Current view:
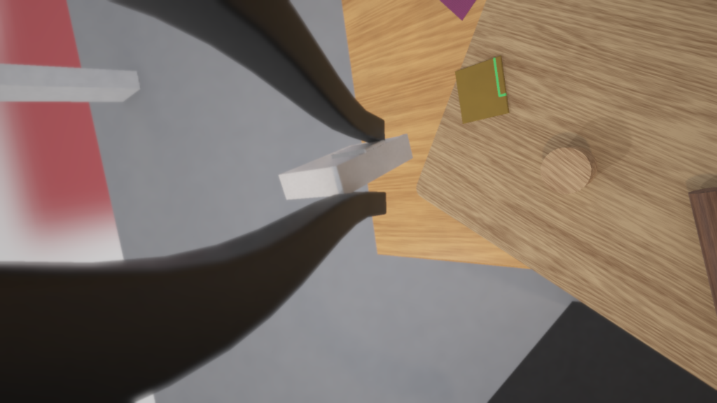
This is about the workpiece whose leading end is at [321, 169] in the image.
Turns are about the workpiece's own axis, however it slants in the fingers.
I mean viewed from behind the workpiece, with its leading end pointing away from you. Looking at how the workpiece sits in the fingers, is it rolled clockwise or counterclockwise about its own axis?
counterclockwise
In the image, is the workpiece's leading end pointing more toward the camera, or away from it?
away
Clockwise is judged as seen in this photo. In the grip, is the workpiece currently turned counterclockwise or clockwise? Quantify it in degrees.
counterclockwise, 19°
